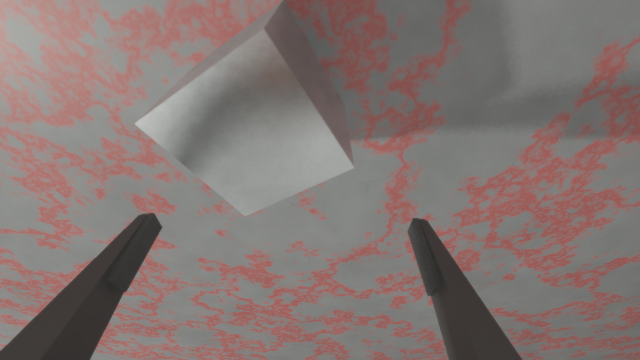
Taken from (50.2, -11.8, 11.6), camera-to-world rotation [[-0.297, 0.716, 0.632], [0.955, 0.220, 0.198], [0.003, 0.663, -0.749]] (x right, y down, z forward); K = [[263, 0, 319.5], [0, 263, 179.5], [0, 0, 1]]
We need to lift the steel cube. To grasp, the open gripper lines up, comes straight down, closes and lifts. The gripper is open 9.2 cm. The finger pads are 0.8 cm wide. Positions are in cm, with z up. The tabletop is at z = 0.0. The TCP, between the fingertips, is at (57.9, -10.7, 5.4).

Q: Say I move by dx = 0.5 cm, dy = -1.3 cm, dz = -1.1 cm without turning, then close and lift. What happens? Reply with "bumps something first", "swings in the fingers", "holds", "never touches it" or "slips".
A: slips
